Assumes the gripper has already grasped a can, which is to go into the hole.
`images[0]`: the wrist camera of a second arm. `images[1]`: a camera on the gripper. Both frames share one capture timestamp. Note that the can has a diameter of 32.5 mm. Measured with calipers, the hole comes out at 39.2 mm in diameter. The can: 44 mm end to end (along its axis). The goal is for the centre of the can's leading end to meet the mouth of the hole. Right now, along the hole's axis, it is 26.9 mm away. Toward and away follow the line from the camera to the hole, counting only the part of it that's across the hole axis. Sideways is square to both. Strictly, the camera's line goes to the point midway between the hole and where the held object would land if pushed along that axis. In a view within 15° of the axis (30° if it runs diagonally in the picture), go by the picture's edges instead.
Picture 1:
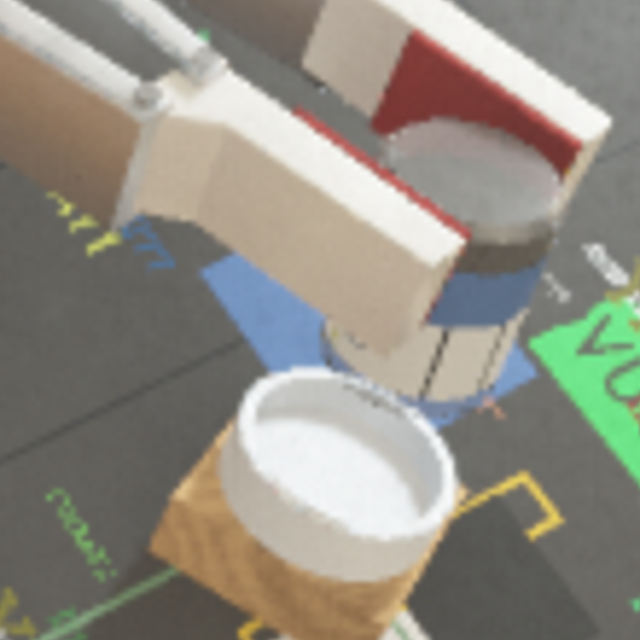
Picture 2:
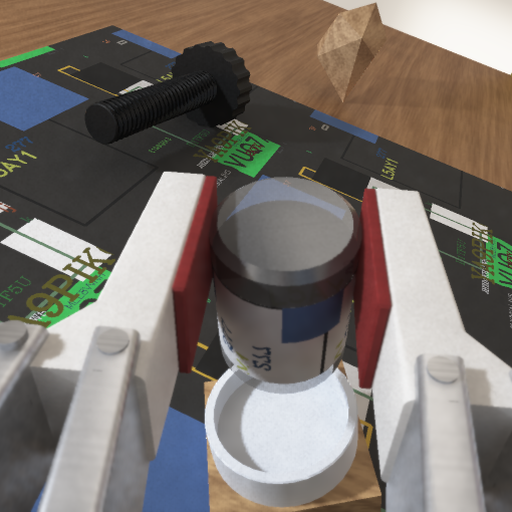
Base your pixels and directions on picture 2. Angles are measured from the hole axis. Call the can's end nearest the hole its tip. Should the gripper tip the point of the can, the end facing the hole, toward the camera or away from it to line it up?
Toward the camera
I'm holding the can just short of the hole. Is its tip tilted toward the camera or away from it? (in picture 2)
Away from the camera.
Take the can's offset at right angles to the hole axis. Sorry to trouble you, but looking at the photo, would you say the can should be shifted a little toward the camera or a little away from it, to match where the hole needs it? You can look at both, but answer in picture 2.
toward
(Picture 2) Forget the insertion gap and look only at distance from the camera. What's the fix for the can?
Move it toward the camera.
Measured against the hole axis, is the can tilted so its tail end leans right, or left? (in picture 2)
Right
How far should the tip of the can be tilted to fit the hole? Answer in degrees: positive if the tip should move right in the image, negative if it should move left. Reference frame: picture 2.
+4°
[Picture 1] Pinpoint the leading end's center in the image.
(404, 362)
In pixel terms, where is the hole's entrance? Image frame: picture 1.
(349, 449)
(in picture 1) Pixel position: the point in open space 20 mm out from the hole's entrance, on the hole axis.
(389, 377)
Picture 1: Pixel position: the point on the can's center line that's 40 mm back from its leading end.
(467, 191)
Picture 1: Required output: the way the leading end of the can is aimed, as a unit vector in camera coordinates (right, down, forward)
[-0.11, 0.73, 0.68]
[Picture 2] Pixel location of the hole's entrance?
(280, 408)
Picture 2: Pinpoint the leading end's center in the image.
(282, 341)
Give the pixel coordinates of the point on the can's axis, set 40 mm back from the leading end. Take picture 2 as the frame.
(285, 234)
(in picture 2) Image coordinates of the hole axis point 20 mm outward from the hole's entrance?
(274, 364)
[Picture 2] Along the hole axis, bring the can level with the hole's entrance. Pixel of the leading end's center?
(289, 402)
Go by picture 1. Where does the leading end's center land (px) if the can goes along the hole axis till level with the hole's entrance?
(349, 460)
